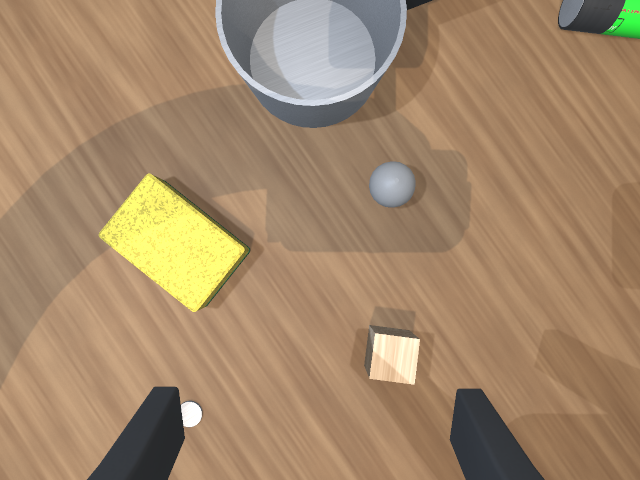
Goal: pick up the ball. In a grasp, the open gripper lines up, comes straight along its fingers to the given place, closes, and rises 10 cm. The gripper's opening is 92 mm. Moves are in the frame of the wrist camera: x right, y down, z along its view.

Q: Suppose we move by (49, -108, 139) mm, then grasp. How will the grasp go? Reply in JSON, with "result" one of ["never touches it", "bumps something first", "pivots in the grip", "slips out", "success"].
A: {"result": "success"}

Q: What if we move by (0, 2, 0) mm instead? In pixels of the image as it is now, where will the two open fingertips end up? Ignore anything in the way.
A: (182, 420) and (452, 421)

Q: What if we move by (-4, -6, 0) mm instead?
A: (171, 396) and (442, 398)

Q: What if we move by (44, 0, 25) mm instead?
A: (314, 386) and (541, 387)

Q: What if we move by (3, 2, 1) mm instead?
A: (190, 419) and (459, 420)
